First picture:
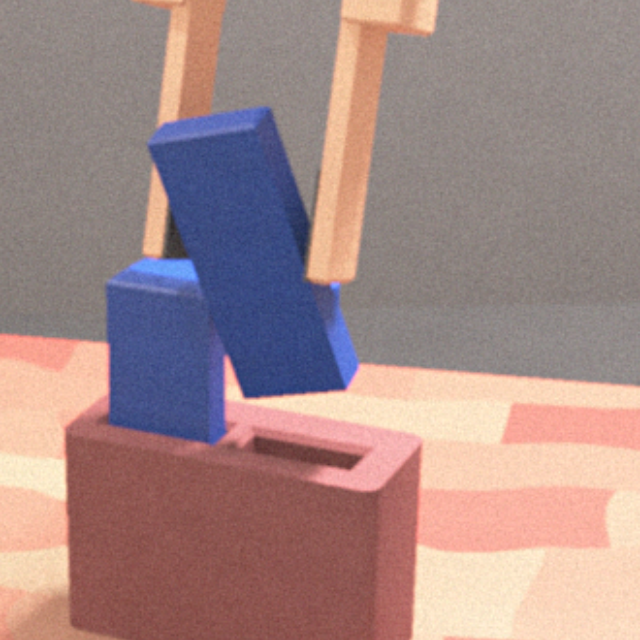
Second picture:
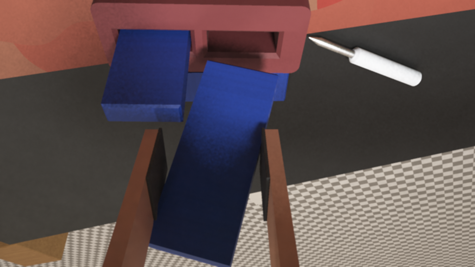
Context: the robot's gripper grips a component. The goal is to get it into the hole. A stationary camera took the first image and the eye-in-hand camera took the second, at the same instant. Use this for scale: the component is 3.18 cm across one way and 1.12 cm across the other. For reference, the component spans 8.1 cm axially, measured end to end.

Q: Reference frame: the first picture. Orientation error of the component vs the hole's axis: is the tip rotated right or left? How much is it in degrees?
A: 18.6° right

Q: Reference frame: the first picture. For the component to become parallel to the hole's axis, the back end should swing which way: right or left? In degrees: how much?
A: 18.6° right

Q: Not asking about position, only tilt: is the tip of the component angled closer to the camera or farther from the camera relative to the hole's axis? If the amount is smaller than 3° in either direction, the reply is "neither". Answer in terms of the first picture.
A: Farther

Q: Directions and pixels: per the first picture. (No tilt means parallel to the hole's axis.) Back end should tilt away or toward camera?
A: away
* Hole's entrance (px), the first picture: [300, 447]
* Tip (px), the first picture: [302, 386]
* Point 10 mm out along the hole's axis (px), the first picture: [301, 414]
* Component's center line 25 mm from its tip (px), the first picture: [274, 309]
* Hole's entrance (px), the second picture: [242, 44]
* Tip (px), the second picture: [243, 72]
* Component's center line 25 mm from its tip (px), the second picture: [228, 122]
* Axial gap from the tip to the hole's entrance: 18 mm
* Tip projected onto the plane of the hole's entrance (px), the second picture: [242, 44]
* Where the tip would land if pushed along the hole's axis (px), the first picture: [300, 447]
